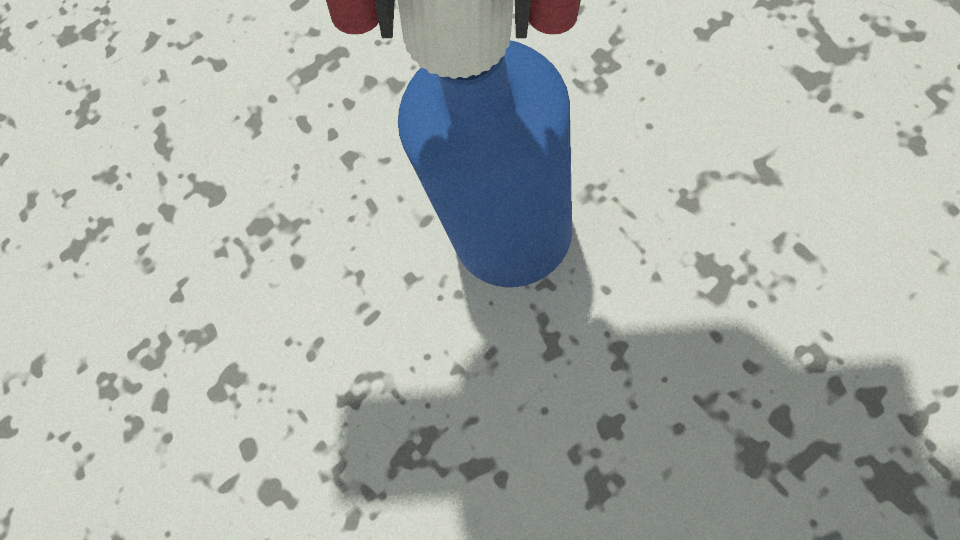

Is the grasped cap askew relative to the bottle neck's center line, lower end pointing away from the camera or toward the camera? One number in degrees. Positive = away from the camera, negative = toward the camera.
-0.1
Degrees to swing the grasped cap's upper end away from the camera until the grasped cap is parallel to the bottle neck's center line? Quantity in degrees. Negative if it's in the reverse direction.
-0.1
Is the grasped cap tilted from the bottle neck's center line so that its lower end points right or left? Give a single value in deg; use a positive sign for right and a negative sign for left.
-8.6
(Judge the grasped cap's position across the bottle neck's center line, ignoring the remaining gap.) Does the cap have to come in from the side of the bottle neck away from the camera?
No
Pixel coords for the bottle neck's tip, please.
[468, 55]
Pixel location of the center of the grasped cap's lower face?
[457, 33]
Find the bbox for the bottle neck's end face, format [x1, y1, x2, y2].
[433, 25, 503, 86]
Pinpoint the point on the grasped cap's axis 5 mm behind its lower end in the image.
[456, 10]
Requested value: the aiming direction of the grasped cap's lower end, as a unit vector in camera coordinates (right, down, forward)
[0.00, 0.36, 0.93]
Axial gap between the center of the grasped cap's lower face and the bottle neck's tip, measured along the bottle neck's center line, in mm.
10.2 mm
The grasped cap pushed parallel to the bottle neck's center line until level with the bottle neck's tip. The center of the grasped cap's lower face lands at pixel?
[467, 72]
